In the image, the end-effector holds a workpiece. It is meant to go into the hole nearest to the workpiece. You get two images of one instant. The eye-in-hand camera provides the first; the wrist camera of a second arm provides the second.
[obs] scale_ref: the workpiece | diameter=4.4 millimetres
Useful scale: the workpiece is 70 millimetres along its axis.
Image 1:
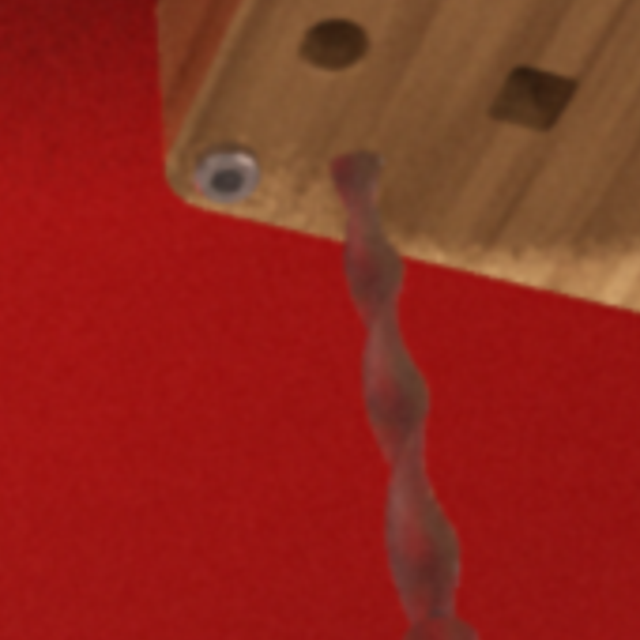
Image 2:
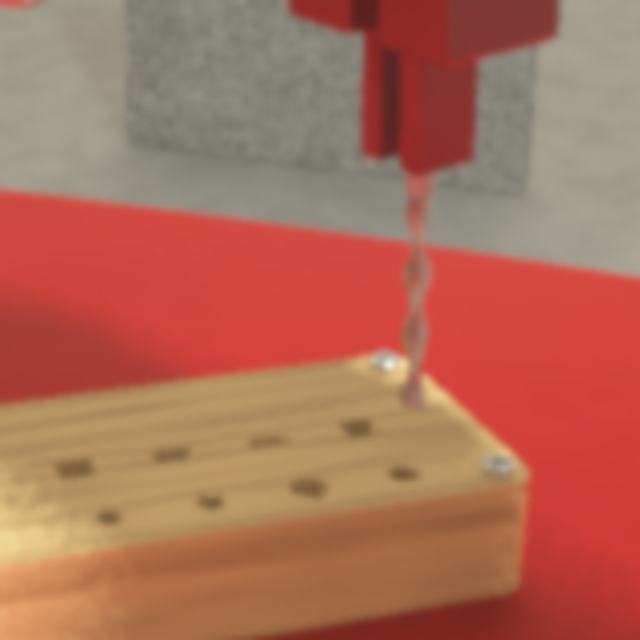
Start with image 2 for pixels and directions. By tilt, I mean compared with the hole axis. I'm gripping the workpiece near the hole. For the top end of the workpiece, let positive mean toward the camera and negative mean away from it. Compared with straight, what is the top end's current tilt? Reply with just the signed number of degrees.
3

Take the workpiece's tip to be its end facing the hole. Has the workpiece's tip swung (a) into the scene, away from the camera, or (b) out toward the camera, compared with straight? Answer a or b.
a

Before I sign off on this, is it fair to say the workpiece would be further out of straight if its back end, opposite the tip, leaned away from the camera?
No

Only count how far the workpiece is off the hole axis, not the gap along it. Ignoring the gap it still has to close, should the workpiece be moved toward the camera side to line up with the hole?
Yes

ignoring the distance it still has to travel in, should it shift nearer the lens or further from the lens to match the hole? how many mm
nearer the lens, 0.7 mm
